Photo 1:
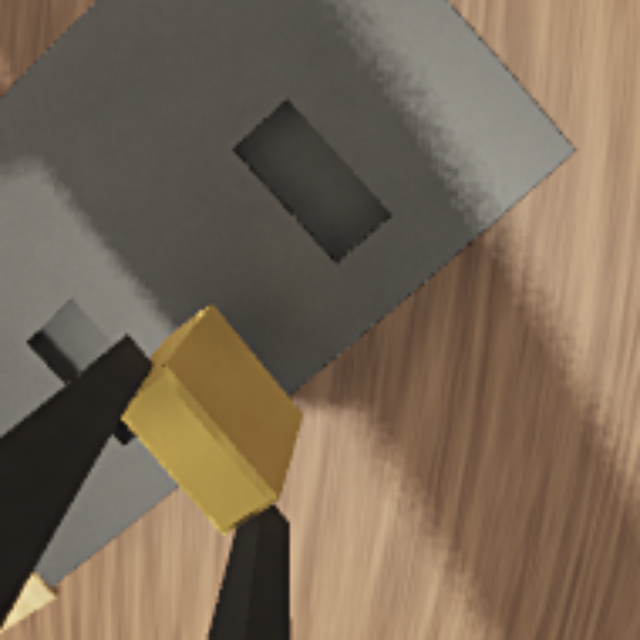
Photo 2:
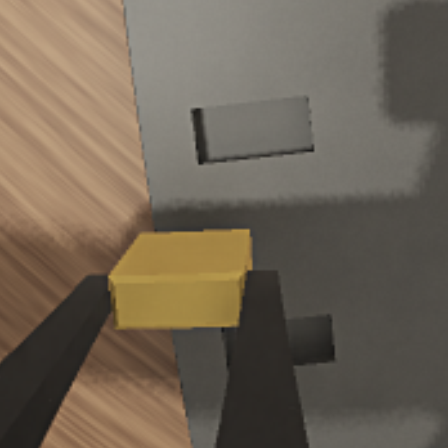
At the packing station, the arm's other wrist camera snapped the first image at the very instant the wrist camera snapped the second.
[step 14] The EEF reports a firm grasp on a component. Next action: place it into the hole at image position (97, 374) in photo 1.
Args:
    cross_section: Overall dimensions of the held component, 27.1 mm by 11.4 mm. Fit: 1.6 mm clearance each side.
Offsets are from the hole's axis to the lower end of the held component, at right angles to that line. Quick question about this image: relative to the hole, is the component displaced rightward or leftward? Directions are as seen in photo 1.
It's displaced rightward.
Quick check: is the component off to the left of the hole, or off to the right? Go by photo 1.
It's off to the right.
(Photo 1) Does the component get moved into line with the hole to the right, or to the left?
left
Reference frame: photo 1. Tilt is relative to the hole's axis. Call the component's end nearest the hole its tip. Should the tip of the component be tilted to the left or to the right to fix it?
The tip should be tilted to the left.
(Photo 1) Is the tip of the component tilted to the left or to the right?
The tip is tilted to the right.
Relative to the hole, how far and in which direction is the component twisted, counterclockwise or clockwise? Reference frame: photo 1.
It's twisted 4° clockwise.
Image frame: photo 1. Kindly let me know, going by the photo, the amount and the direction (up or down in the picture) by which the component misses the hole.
Up, 5.7 mm
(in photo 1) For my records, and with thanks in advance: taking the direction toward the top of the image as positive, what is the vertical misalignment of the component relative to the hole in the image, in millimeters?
+5.7 mm
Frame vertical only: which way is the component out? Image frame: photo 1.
Toward the top
